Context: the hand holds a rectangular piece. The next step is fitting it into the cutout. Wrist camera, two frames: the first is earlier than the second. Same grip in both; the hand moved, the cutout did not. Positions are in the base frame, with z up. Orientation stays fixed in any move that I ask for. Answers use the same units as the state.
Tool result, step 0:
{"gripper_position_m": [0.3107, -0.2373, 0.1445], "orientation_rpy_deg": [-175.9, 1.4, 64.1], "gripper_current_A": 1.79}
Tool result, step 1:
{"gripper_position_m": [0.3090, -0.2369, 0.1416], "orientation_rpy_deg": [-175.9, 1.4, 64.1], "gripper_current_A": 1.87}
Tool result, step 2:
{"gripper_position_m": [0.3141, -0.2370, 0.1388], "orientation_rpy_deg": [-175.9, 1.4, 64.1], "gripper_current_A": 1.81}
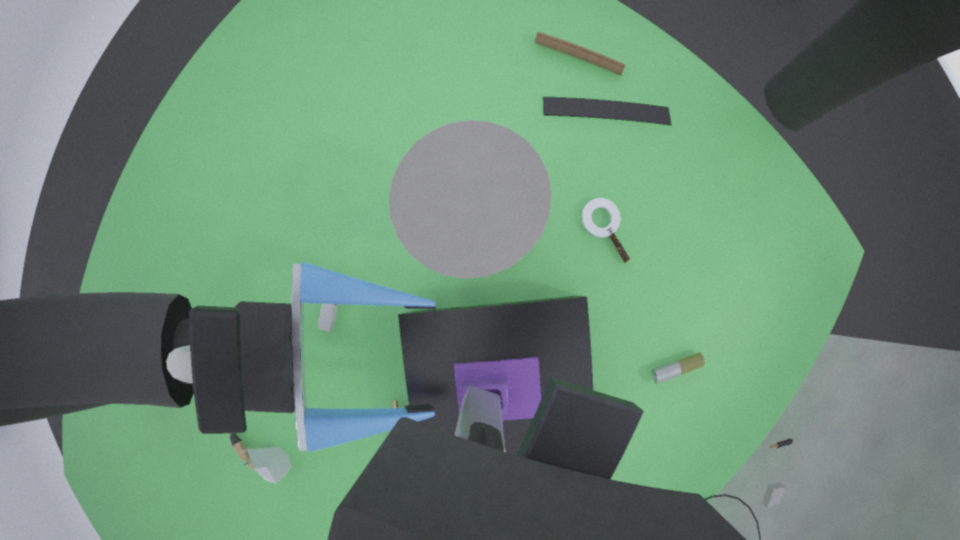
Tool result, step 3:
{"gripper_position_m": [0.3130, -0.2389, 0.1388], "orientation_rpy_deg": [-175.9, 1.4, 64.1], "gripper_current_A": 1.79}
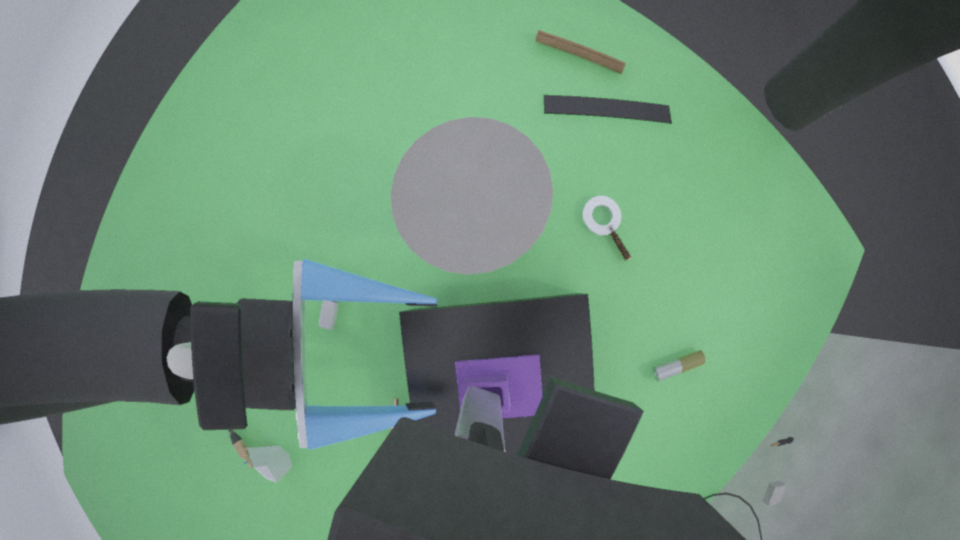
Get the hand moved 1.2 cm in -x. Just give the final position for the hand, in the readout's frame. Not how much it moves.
[0.3010, -0.2389, 0.1388]
